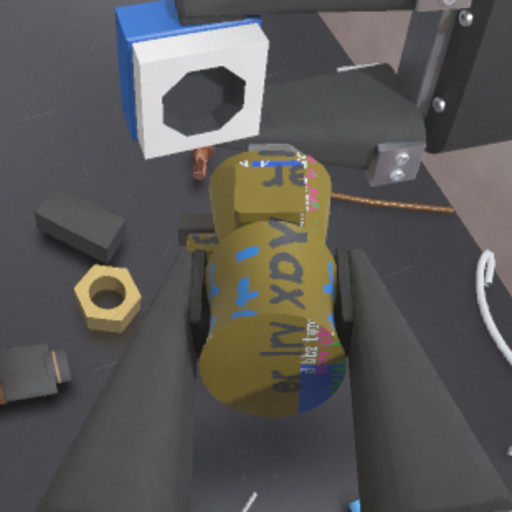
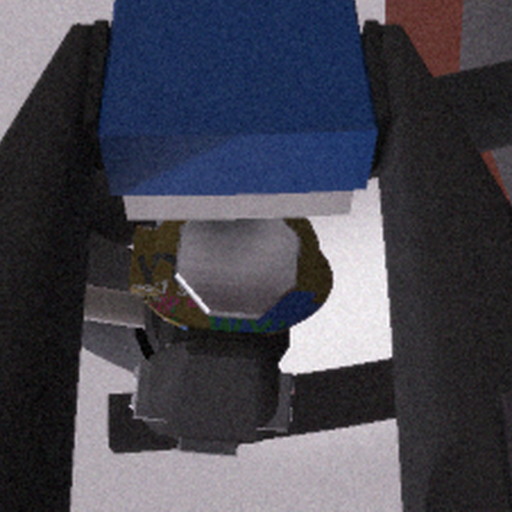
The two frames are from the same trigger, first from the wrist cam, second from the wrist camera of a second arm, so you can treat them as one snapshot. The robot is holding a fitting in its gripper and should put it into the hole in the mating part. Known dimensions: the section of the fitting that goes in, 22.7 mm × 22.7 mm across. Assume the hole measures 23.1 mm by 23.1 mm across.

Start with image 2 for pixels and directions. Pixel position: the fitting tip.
(238, 256)
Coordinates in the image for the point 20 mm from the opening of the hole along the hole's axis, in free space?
(237, 198)
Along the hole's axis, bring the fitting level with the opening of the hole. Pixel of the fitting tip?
(237, 166)
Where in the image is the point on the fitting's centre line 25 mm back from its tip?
(233, 271)
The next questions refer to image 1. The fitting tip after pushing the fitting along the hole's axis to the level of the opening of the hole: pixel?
(228, 97)
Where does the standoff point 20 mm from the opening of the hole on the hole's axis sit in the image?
(229, 155)
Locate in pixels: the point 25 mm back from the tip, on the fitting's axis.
(271, 261)
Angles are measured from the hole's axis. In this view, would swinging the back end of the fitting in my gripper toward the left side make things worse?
Yes
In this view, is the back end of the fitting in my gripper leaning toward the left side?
Yes
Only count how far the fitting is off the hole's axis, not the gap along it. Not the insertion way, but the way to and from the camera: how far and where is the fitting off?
2.6 mm too far from the camera
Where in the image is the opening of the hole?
(204, 102)
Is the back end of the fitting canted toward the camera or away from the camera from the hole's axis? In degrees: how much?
10 degrees toward
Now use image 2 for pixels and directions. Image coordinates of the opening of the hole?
(236, 132)
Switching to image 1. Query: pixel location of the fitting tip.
(270, 176)
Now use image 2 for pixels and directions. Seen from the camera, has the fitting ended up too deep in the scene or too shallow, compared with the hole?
Too shallow
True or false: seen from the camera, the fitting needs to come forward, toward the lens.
False
